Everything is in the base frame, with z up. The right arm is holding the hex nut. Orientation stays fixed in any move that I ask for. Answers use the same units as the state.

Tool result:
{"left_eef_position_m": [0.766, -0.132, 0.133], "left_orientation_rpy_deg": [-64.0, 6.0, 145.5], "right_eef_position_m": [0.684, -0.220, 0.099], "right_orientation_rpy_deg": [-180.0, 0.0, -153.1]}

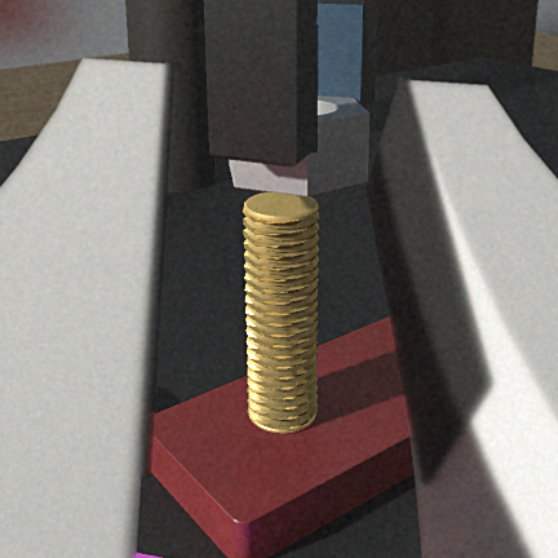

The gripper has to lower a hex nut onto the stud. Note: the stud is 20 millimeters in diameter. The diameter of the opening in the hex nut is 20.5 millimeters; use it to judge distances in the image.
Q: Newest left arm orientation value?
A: [-64.0, 6.0, 145.5]
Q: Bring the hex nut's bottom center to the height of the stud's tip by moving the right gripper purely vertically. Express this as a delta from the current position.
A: [0.000, 0.000, -0.009]
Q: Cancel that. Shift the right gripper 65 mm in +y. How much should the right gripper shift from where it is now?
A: [0.000, 0.065, 0.000]
